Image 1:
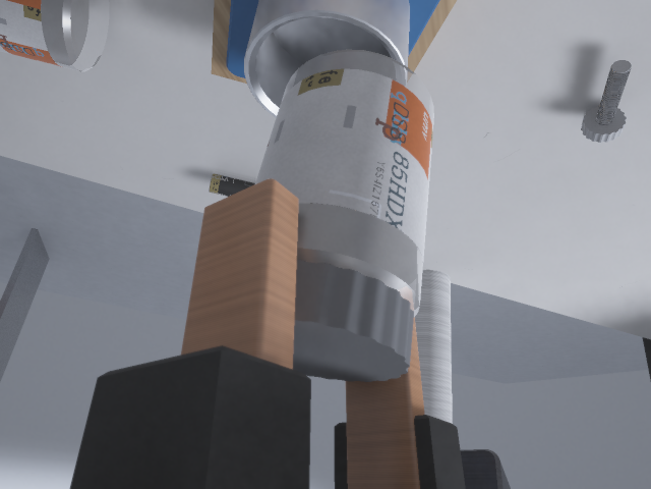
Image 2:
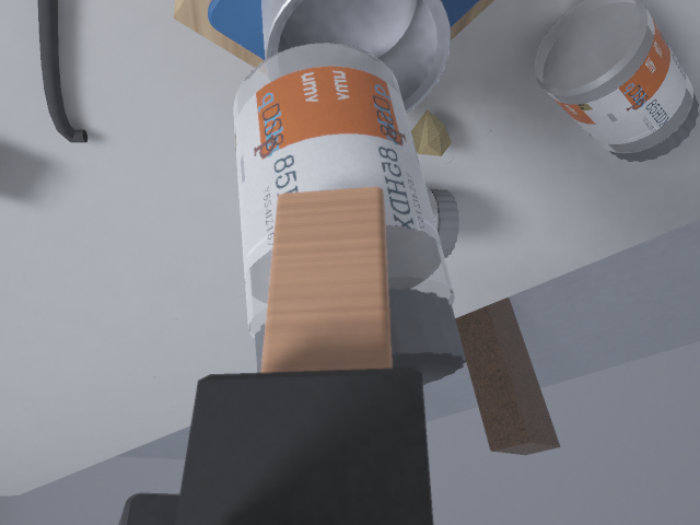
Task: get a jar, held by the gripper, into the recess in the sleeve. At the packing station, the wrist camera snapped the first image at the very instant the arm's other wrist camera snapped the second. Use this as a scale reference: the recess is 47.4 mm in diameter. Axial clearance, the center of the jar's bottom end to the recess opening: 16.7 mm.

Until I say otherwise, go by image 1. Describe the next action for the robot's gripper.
Tilt the jar's rear end 4.1° right and 4.6° away from the camera, pivoting on its leading end. Shift the jar 11.6 mm left and 7.8 mm away from the camera. Then push it straight in.
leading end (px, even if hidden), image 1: (358, 111)
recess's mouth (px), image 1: (324, 83)
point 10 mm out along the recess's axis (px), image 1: (321, 106)
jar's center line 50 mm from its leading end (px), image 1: (330, 253)
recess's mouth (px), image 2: (359, 62)
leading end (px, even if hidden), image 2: (317, 107)
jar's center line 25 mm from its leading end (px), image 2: (330, 182)
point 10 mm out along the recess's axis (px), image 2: (364, 84)
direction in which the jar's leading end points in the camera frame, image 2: [-0.15, -0.90, 0.42]
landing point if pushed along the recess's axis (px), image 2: (312, 68)
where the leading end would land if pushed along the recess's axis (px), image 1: (362, 70)
